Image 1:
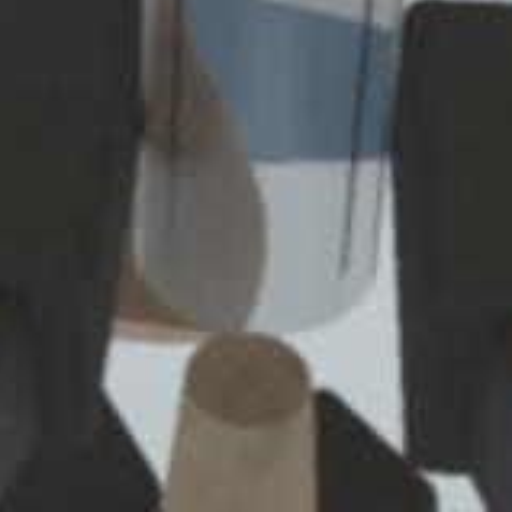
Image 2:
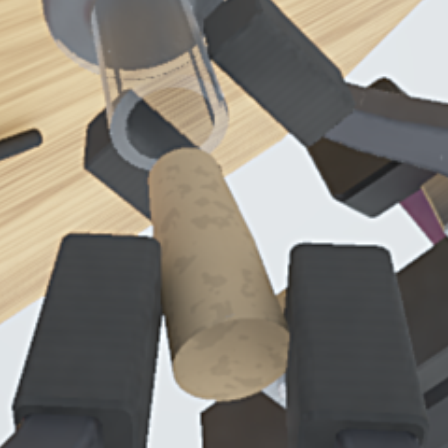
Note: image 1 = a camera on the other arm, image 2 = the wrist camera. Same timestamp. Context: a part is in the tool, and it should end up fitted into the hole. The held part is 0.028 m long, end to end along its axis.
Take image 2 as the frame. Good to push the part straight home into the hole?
Yes. It's lined up and straight, so push it straight in.
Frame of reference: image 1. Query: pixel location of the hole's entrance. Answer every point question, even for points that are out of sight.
(256, 248)
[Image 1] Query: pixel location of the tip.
(247, 377)
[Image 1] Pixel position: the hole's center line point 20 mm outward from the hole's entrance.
(241, 477)
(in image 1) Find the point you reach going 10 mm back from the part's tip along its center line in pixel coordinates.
(240, 486)
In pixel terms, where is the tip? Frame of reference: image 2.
(184, 176)
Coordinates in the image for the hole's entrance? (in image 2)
(170, 124)
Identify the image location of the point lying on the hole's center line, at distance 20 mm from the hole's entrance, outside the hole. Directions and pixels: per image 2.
(197, 226)
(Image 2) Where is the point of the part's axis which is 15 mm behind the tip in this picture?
(207, 263)
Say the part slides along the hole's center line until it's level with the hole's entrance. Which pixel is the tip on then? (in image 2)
(170, 124)
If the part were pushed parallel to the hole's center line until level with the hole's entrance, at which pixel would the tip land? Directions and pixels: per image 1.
(256, 248)
